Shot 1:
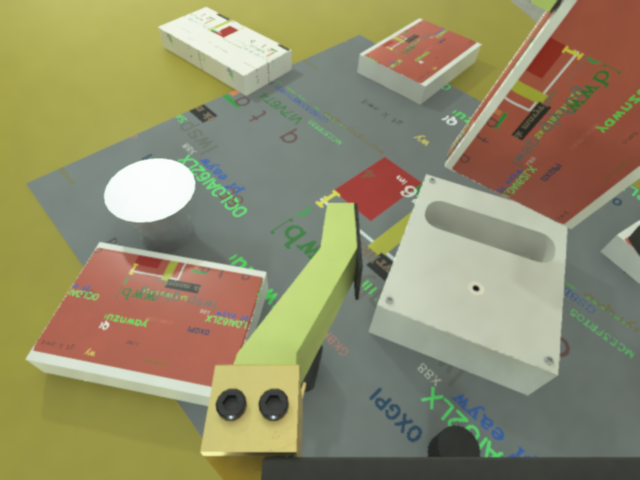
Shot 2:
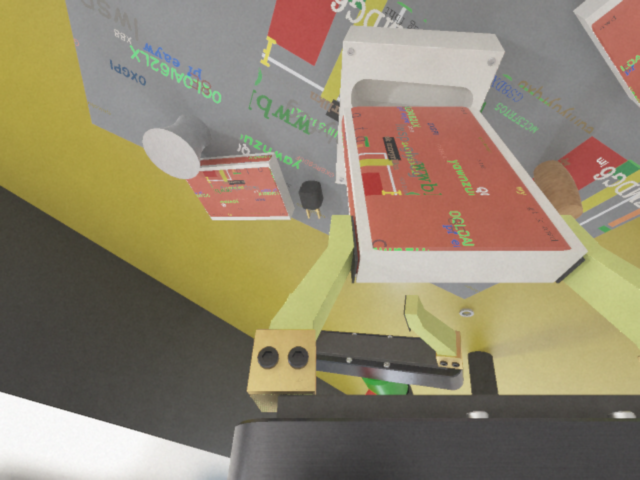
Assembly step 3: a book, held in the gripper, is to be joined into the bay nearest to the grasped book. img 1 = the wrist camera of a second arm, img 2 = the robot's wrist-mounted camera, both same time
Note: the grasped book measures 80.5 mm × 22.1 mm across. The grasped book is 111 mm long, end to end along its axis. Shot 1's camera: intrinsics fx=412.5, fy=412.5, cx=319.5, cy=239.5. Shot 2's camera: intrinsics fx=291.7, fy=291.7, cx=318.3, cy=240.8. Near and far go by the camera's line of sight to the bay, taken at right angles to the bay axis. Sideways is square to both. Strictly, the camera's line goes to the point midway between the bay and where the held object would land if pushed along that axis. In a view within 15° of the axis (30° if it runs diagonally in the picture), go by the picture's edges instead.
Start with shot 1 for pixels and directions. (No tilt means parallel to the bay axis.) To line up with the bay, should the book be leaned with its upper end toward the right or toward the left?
Its upper end should be leaned toward the left.
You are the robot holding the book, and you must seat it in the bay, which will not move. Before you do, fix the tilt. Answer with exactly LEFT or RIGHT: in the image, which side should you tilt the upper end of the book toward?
LEFT
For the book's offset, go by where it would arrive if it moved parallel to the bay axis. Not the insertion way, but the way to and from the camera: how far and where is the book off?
2 mm too far from the camera
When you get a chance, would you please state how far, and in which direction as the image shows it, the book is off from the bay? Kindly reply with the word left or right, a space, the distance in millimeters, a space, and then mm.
left 3 mm
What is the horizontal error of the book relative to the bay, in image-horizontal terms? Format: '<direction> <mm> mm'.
left 3 mm
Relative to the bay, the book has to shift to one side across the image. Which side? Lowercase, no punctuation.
right
